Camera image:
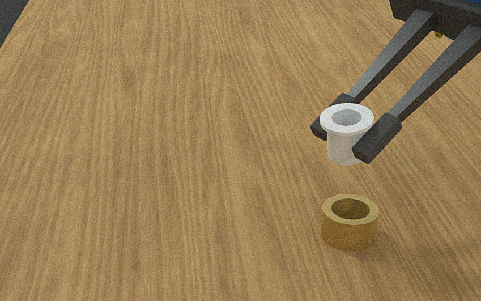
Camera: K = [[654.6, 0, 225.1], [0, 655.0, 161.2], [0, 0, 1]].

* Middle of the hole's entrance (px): [350, 208]
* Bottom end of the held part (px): [346, 153]
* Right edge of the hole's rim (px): [370, 210]
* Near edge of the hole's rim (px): [349, 219]
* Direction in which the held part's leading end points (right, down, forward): [0.12, 0.80, 0.59]
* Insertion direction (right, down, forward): [0.02, 0.87, 0.49]
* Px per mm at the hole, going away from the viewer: 1.1
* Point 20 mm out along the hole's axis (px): [353, 175]
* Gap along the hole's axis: 31.4 mm
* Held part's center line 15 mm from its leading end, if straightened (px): [349, 126]
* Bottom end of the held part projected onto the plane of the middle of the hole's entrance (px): [342, 206]
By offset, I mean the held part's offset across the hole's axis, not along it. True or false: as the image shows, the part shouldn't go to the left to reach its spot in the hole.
True
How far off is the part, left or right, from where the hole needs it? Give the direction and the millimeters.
4.2 mm left
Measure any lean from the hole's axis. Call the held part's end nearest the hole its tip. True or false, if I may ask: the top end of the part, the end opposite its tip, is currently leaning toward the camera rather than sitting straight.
True
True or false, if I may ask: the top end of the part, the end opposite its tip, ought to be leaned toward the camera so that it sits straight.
False
